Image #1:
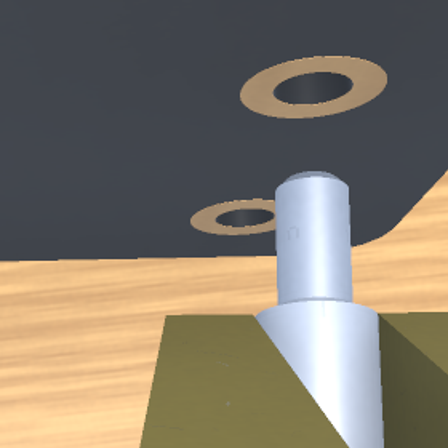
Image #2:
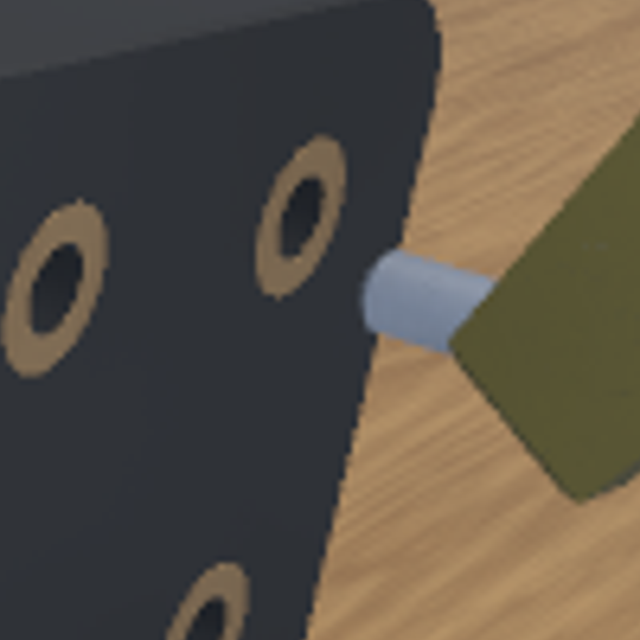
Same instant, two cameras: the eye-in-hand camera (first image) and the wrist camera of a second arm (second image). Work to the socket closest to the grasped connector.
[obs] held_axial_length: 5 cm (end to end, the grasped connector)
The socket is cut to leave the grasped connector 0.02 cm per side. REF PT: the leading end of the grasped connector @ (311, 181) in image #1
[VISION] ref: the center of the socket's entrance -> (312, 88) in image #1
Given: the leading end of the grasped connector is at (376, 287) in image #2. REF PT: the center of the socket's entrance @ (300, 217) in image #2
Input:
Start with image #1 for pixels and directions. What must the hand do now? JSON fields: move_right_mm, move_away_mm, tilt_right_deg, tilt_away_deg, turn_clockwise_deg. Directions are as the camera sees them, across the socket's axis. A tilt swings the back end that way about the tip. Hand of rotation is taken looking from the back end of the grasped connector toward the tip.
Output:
{"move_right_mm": 0.7, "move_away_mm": -2.8, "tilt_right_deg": 3, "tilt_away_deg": 3, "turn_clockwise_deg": 0}
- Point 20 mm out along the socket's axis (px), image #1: (334, 346)
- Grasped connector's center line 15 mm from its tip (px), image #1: (317, 371)
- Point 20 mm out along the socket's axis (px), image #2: (576, 311)
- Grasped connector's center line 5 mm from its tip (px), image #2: (442, 308)
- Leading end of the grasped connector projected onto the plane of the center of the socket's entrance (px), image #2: (291, 257)
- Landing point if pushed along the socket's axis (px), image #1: (305, 104)
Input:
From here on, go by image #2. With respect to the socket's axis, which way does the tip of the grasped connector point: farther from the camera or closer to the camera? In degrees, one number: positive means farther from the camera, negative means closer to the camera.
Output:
+4
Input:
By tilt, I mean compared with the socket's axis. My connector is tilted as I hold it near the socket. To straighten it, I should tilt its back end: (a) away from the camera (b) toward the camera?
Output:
a
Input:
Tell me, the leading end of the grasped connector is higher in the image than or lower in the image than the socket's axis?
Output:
Lower
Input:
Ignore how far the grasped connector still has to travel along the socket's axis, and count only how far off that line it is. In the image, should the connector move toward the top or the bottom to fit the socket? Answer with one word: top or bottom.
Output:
top
